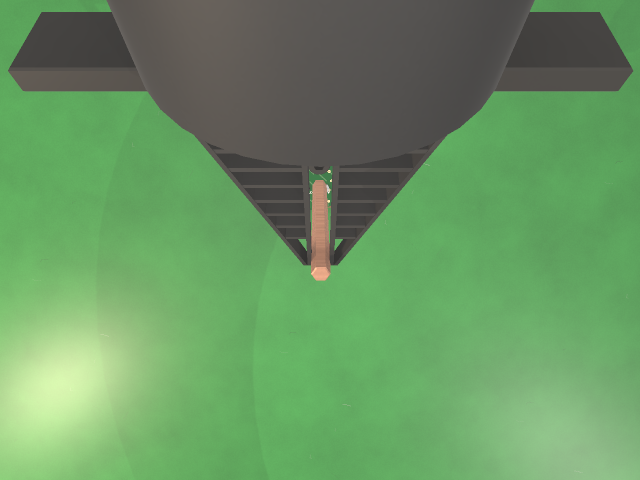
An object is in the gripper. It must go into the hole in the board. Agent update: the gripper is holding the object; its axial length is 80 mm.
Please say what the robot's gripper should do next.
It's lined up and straight, so push it straight in.
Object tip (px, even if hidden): (319, 185)
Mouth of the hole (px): (319, 164)
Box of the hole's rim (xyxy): [312, 158, 325, 169]
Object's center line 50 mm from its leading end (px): (320, 234)
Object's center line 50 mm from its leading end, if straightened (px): (320, 234)
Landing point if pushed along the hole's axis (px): (319, 164)
